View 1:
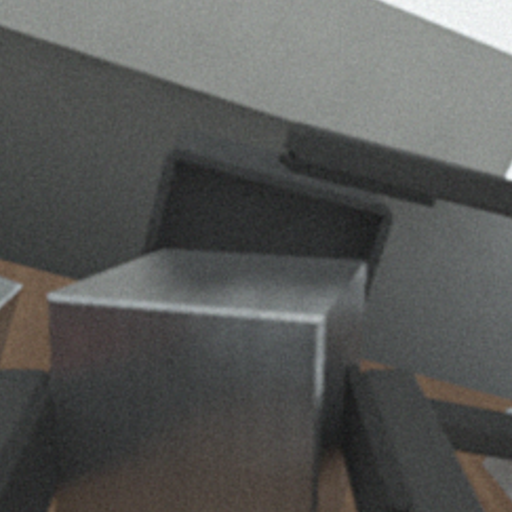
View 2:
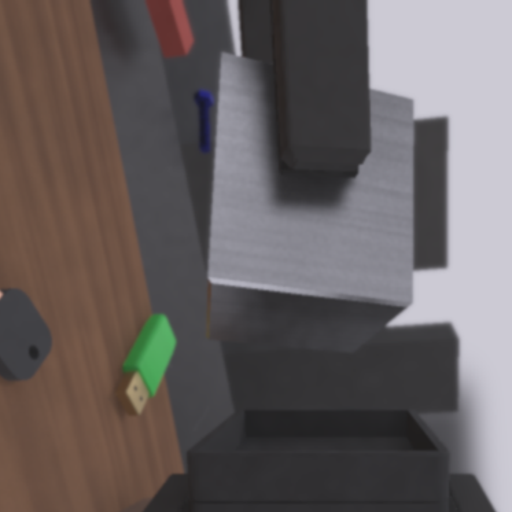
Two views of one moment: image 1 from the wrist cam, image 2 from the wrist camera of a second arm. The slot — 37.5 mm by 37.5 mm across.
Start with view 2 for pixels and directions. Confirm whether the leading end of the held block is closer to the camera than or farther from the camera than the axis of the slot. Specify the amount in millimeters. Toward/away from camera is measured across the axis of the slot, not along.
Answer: 1.7 mm closer
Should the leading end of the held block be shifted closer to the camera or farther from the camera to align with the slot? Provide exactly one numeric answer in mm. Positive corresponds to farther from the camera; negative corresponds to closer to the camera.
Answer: 1.7
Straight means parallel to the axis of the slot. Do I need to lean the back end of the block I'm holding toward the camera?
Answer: Yes.
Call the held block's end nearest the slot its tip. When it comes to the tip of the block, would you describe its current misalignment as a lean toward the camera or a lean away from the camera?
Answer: Toward
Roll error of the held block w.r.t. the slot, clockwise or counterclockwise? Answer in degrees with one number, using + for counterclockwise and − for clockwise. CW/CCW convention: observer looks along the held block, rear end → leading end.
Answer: 16
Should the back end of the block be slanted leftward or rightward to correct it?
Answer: It should be slanted leftward.
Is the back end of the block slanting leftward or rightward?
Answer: It slants rightward.
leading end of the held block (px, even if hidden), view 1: [259, 353]
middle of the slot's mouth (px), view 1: [251, 287]
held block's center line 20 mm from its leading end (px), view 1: [222, 394]
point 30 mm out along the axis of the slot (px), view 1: [258, 351]
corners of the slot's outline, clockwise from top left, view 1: [176, 158], [384, 215], [320, 404], [126, 355]
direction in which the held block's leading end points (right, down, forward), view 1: [0.30, -0.18, 0.94]
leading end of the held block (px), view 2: [296, 325]
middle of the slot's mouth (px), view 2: [322, 426]
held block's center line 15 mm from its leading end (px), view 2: [299, 247]
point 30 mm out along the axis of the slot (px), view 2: [321, 264]
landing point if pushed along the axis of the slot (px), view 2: [298, 428]
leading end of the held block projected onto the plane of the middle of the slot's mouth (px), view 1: [255, 313]
